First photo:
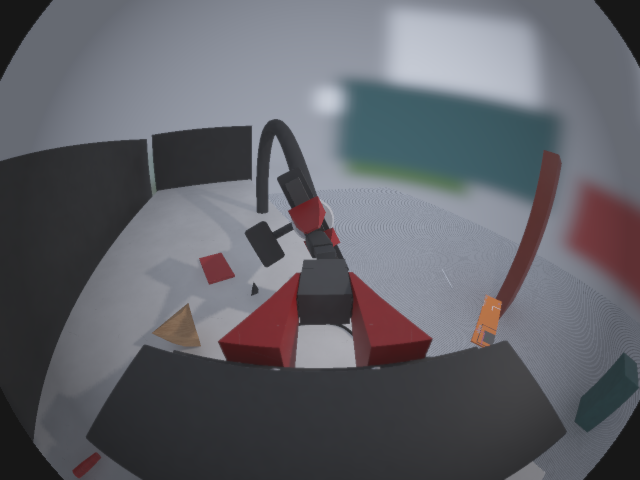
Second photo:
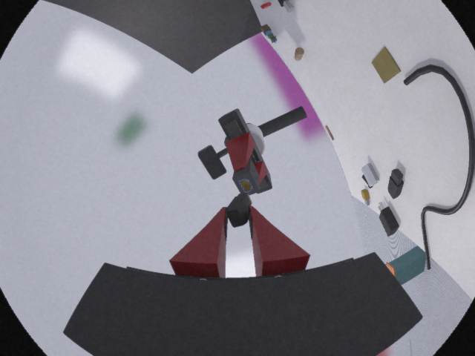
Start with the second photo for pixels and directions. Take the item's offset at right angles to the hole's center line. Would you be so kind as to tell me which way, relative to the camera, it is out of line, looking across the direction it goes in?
Away from the camera
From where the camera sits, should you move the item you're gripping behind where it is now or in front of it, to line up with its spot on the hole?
In front
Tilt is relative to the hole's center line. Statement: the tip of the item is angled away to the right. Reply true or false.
true
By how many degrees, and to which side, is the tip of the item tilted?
11° to the right
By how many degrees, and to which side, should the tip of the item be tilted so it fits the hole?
11° to the left
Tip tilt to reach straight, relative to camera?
13° toward the camera.
